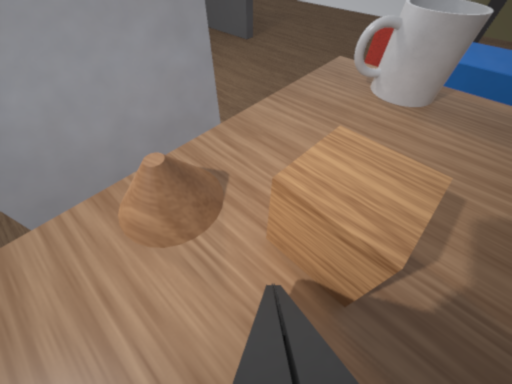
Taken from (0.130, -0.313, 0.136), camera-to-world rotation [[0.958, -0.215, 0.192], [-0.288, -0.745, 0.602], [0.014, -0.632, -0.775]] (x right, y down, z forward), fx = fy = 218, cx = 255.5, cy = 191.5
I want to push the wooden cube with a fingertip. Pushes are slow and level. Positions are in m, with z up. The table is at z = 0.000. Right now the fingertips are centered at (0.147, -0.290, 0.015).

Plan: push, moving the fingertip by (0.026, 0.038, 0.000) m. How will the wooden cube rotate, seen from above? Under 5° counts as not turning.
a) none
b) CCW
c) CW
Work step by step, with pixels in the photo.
The push goes from (272, 300) to (290, 224).
In the photo, it goes mostly up.
The center of mass is at (342, 213). Projected to the push's height, it's at (334, 226).
The push's line passes left of the center of mass.
Pushing up, left of the center of mass, turns it clockwise.
Answer: c

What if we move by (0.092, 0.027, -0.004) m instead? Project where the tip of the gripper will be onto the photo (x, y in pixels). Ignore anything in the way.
(386, 217)

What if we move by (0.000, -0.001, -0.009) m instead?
(272, 306)
